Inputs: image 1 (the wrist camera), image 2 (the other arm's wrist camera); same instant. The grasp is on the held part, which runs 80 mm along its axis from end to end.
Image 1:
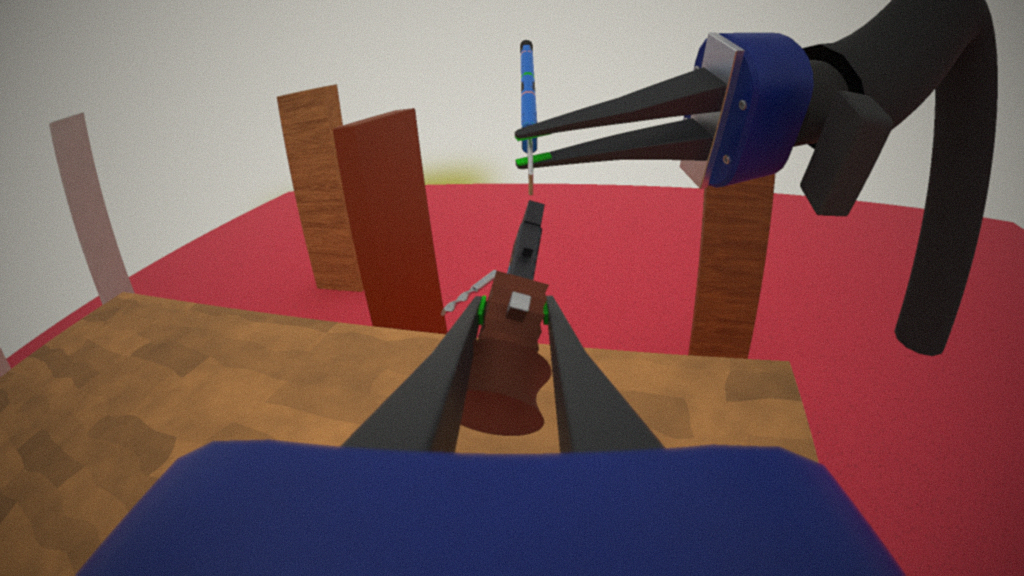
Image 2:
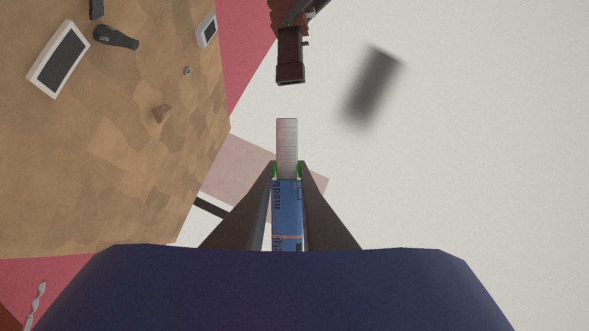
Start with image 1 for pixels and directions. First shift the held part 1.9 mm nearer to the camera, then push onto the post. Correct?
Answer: No. That move goes the wrong way. Swing the held part's tail end 9 degrees to the right, pivoting on its leading end. Turn it 14 degrees anticlockwise, as seen from its tail end. Move the held part 1.9 mm further from the camera. Then push it straight on.
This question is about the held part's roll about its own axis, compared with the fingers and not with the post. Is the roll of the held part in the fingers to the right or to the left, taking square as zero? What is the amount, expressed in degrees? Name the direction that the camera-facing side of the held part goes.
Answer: right, 14 degrees
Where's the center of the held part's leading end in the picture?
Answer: [531, 216]
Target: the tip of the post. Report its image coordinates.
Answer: [531, 185]
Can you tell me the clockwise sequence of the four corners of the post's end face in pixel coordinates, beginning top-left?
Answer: [529, 174], [532, 174], [532, 195], [529, 195]
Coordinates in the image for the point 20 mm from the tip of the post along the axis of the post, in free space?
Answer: [531, 218]
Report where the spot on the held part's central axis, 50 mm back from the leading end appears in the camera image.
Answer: [509, 327]
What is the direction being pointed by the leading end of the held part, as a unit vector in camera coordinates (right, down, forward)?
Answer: [0.17, -0.78, 0.61]
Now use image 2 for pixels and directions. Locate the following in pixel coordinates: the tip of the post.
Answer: [287, 118]
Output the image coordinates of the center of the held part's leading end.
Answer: [290, 82]
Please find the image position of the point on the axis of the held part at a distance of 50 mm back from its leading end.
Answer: [290, 16]
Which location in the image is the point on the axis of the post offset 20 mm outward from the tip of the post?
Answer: [287, 84]
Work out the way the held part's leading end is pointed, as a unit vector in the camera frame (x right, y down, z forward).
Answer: [0.01, 0.98, -0.18]
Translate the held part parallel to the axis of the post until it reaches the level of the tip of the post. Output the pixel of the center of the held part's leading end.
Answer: [290, 118]
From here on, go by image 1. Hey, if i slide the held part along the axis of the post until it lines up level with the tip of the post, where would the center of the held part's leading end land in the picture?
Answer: [530, 181]
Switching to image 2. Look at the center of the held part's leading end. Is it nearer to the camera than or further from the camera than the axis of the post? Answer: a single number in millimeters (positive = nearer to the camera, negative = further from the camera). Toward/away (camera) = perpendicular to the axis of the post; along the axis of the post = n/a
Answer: 0.0
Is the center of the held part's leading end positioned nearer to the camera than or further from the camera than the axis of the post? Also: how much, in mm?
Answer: 0.0 mm
